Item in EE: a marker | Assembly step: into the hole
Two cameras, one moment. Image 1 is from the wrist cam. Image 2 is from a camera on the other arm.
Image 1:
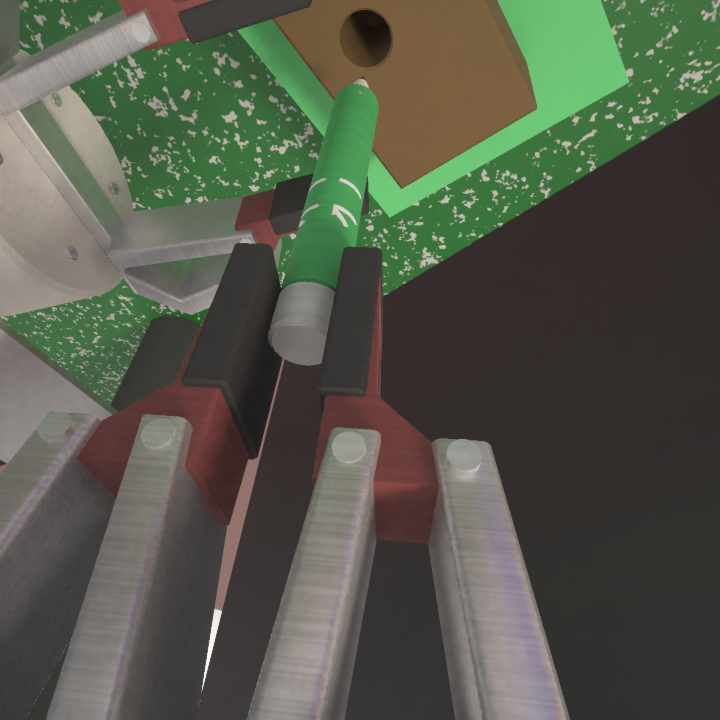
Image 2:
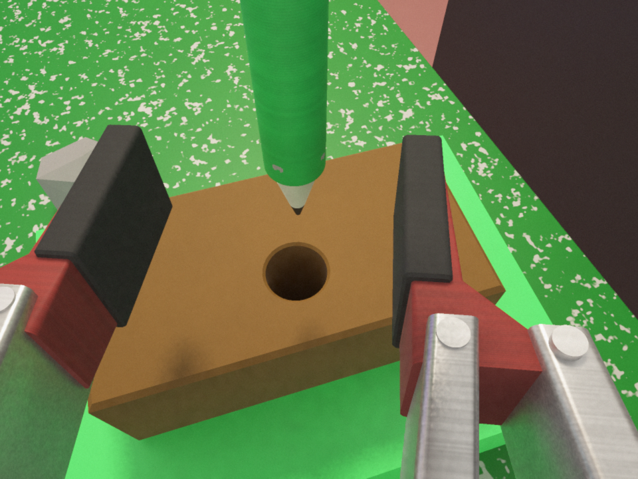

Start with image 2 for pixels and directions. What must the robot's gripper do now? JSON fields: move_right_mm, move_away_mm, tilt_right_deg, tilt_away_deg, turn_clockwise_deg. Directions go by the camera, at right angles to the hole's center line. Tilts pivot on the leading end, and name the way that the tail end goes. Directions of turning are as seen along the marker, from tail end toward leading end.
{"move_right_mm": -1.7, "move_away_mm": -1.4, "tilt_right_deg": 0, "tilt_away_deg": 0, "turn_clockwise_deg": 0}
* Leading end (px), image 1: (362, 78)
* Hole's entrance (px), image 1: (365, 40)
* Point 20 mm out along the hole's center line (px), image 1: (359, 63)
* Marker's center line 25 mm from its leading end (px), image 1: (354, 115)
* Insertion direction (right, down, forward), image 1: [0.10, -0.78, 0.62]
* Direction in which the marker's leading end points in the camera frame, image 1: [0.10, -0.78, 0.62]
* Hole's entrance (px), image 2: (296, 271)
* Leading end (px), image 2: (298, 212)
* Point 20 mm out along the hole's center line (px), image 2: (293, 236)
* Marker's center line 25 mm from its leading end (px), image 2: (293, 146)
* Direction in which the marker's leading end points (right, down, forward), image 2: [0.00, 0.52, 0.85]
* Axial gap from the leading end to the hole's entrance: 29.1 mm
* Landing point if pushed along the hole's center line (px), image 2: (301, 266)
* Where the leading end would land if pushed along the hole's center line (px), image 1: (370, 43)
